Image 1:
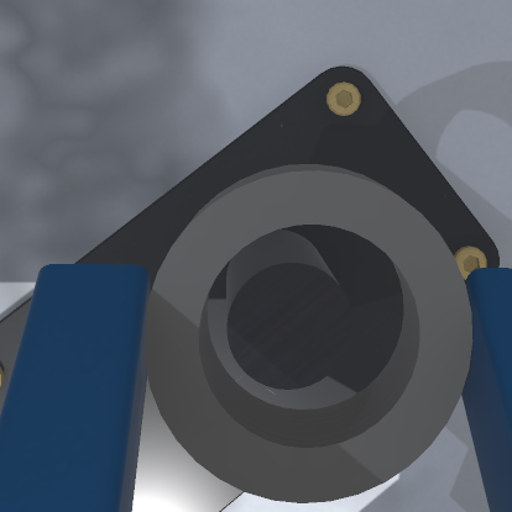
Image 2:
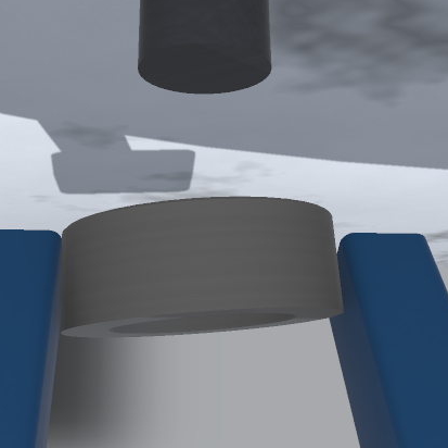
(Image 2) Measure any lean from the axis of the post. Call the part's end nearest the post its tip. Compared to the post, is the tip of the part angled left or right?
Left.
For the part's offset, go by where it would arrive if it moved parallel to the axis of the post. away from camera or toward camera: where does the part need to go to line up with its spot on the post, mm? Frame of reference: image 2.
toward camera, 5.9 mm
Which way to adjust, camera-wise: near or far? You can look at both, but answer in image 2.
Near.
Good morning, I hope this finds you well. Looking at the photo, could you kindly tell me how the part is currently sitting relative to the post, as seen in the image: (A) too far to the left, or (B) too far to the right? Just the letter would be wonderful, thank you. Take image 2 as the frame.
A
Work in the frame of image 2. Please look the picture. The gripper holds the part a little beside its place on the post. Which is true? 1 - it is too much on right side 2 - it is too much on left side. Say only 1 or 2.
2
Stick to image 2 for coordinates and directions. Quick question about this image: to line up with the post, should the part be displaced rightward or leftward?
It should be displaced rightward.
